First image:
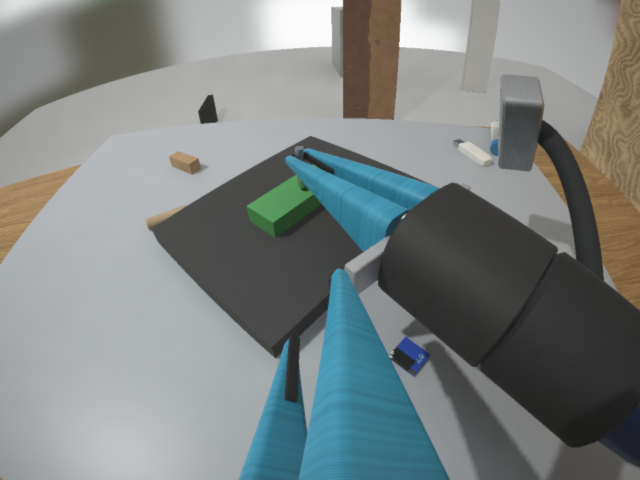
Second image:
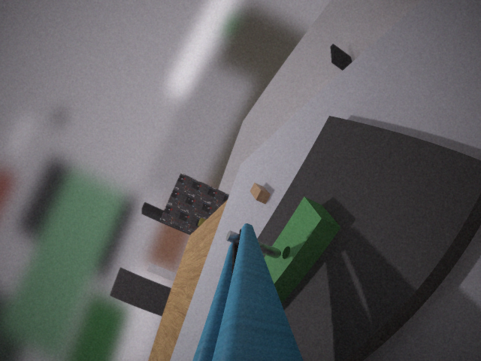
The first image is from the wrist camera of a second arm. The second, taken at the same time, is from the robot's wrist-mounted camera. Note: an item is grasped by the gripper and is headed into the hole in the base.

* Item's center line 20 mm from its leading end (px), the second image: x=249, y=243
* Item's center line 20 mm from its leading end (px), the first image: x=300, y=163
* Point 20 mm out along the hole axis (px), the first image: x=304, y=165
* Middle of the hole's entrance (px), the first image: x=305, y=188
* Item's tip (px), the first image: x=302, y=187
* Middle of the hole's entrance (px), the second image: x=286, y=252
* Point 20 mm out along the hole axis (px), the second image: x=255, y=241
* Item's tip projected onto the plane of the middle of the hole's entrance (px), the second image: x=283, y=255
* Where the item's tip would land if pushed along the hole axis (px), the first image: x=302, y=189
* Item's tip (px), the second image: x=280, y=254
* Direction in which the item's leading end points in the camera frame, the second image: [0.89, 0.41, 0.22]
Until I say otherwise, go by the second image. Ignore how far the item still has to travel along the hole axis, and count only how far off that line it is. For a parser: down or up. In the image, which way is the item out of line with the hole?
down
